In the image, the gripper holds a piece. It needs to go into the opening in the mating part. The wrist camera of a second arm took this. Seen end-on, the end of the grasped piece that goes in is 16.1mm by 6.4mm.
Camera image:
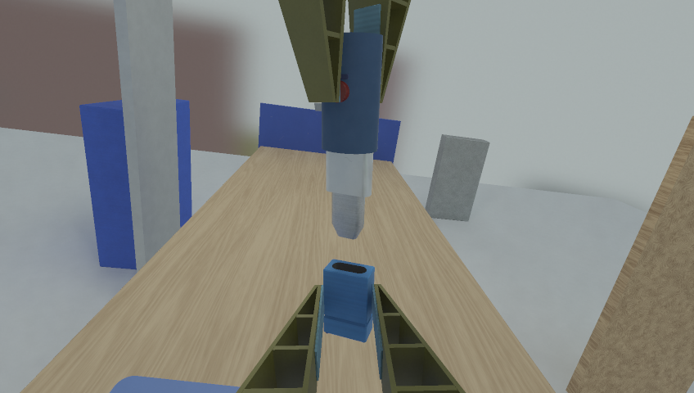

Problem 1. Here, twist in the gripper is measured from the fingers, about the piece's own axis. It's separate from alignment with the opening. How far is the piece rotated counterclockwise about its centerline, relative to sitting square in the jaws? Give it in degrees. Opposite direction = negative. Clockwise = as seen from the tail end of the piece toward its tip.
18
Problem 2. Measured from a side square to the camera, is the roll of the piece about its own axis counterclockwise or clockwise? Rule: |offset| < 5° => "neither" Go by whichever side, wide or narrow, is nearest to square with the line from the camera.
clockwise
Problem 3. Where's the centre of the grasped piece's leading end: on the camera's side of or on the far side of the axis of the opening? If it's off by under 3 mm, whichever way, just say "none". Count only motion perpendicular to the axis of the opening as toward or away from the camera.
far side
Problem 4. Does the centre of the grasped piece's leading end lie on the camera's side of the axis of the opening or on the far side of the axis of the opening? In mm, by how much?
12.1 mm to the far side
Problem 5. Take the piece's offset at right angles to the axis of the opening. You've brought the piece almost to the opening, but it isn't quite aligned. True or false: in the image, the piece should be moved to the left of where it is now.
False
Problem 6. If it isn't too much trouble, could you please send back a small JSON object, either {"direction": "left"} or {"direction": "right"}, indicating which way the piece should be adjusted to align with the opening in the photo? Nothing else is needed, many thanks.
{"direction": "right"}
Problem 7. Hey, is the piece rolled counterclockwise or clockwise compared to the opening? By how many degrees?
5° clockwise
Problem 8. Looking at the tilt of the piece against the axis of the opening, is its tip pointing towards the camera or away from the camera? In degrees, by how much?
2° away
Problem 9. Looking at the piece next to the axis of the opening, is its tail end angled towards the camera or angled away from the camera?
towards
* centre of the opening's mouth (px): (349, 267)
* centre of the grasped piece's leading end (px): (347, 236)
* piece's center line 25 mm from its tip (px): (348, 186)
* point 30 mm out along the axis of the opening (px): (350, 205)
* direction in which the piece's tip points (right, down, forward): [-0.02, 0.94, 0.33]
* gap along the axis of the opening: 10.2 mm
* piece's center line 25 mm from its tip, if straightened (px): (347, 186)
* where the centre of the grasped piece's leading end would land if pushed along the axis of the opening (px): (347, 255)
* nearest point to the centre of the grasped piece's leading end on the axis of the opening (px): (349, 247)
